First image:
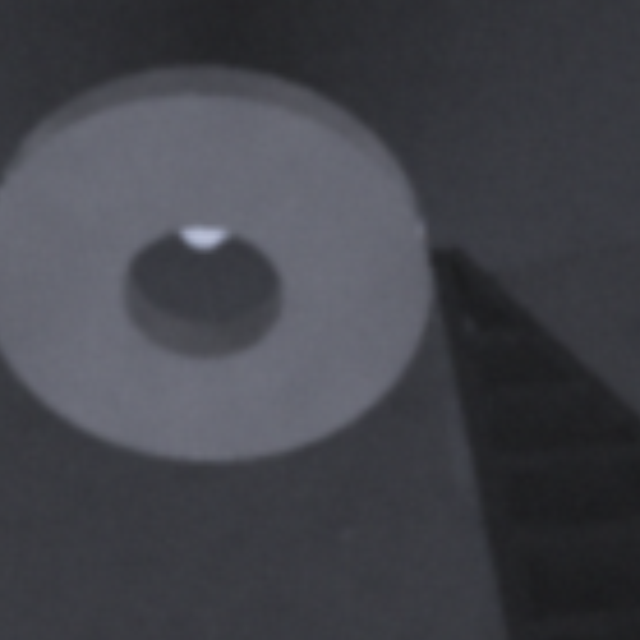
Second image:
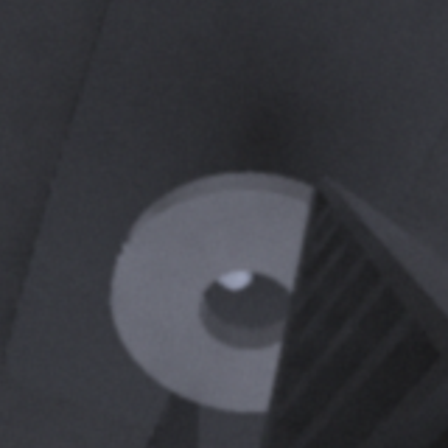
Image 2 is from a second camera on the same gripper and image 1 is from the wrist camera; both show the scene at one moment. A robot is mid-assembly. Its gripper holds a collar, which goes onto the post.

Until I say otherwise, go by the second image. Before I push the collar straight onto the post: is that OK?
Yes. It's lined up and straight, so push it straight on.
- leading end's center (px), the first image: (205, 261)
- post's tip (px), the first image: (203, 228)
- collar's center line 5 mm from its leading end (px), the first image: (203, 285)
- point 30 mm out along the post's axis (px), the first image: (188, 388)
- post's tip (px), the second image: (233, 278)
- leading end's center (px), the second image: (249, 291)
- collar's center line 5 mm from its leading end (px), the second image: (248, 305)
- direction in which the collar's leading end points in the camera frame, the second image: [0.02, -0.35, 0.94]
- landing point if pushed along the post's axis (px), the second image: (250, 286)
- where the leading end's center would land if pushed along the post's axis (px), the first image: (206, 253)
